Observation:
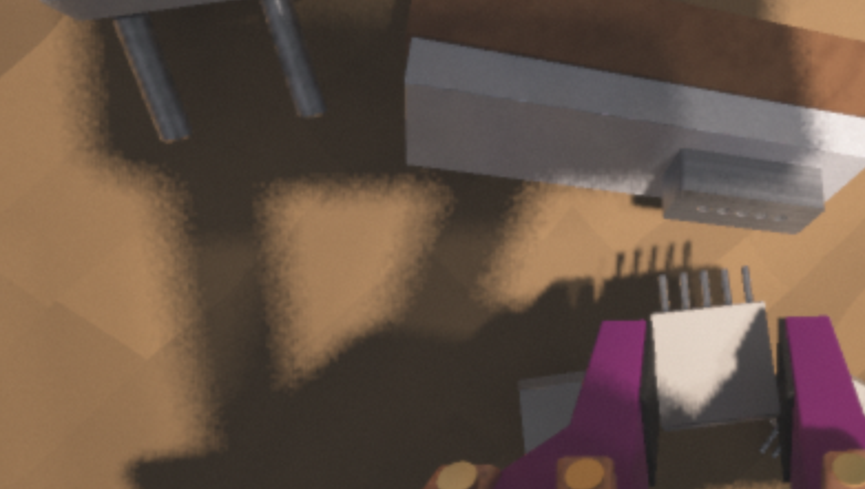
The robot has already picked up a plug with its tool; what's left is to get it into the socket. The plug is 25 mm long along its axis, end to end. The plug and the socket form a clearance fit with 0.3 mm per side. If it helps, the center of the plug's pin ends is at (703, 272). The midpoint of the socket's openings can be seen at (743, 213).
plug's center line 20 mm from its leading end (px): (717, 391)
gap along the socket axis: 9.8 mm
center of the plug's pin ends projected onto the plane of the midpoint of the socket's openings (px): (702, 218)
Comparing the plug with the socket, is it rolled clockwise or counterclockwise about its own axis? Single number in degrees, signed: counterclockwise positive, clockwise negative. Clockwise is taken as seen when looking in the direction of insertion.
21
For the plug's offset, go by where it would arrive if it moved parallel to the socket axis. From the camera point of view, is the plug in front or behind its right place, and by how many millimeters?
Behind, 1.5 mm
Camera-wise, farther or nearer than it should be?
Farther
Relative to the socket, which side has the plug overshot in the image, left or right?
Left
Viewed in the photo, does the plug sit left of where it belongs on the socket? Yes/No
Yes
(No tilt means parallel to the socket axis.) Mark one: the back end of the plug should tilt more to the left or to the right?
left
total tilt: 6°
